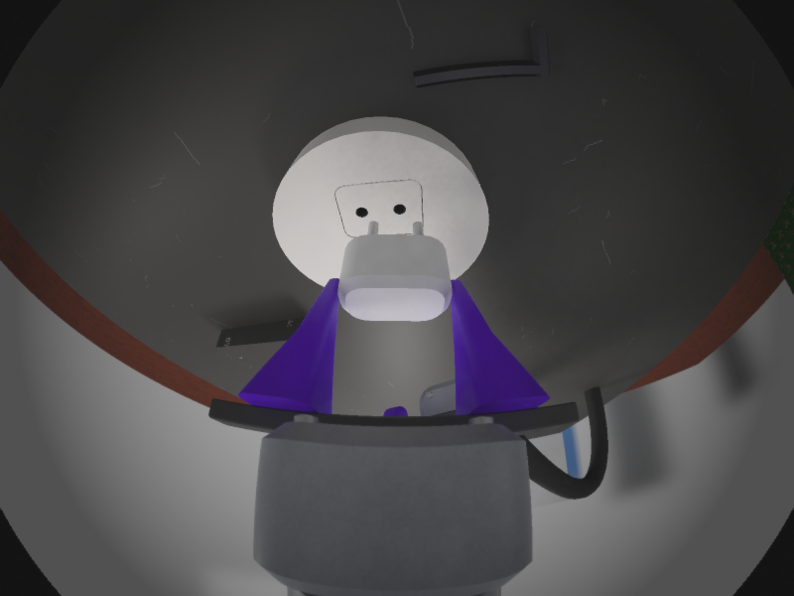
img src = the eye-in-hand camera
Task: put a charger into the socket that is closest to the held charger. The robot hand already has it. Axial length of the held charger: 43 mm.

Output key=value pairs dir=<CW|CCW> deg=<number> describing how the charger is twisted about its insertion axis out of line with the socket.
dir=CW deg=6
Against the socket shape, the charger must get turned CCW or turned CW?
CCW
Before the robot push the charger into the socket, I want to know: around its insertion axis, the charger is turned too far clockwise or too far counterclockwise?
Too far clockwise
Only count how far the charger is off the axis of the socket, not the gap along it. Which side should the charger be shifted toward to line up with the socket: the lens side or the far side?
the far side
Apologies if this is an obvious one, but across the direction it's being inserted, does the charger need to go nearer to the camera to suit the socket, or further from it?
further
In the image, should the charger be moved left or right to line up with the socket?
Left
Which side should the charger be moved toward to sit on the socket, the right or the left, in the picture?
left
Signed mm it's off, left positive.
-7 mm
